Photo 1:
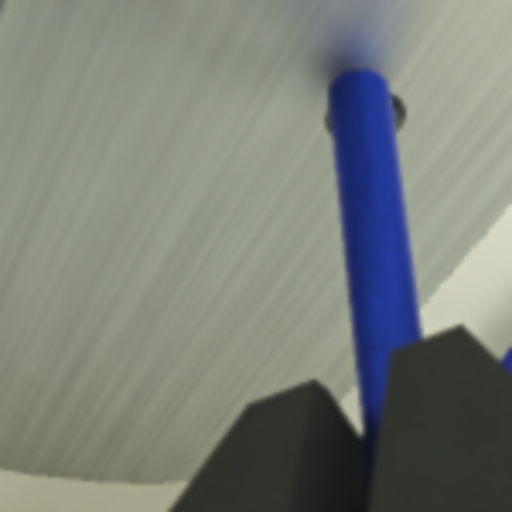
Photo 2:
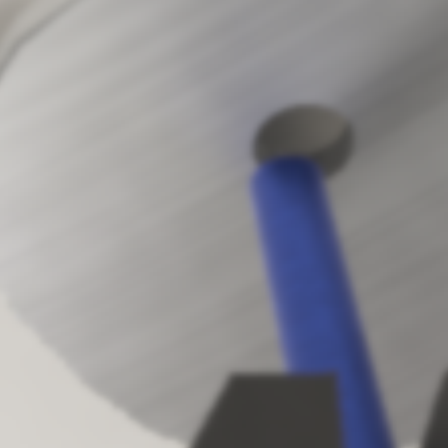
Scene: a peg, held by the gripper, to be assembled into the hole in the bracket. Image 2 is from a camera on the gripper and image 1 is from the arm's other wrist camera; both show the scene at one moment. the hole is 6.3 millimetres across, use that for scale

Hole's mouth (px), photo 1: [365, 118]
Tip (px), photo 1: [358, 92]
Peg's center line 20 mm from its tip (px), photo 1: [385, 317]
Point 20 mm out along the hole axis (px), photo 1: [403, 334]
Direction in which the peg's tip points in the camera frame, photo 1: [-0.11, -0.87, 0.47]
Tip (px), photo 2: [286, 185]
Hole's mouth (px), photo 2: [303, 145]
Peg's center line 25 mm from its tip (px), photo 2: [346, 439]
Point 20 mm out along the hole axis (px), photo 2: [337, 338]
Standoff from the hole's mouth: 0 mm
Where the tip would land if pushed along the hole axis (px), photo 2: [286, 183]
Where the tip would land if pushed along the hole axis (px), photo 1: [358, 90]
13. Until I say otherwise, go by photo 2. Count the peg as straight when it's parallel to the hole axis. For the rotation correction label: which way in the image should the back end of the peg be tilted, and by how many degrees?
Left, 2.4°
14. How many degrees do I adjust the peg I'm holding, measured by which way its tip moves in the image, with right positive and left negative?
2.4°
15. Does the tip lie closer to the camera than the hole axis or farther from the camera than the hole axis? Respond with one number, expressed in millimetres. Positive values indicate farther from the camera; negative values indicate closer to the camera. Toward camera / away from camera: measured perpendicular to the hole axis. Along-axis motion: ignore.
3
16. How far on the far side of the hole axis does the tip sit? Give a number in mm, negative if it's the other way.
3
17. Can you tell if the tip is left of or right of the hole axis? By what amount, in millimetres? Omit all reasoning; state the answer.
Left, 1 mm
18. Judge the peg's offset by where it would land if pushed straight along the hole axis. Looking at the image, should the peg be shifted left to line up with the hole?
No
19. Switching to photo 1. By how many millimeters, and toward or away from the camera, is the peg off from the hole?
3 mm toward the camera.
